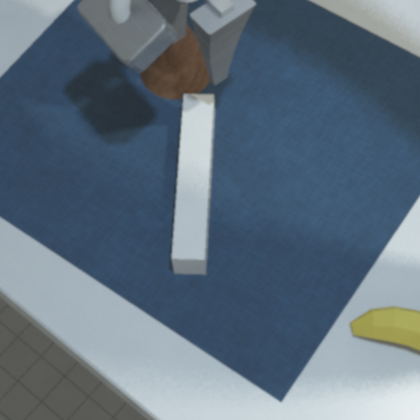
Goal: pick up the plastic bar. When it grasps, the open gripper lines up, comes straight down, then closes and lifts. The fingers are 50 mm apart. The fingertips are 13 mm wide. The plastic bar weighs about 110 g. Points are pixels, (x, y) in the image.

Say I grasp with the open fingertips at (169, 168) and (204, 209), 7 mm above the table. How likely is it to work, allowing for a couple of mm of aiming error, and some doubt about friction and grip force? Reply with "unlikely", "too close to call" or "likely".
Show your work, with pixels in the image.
Way in: a finger hits the plastic bar at (201, 205).
Answer: unlikely
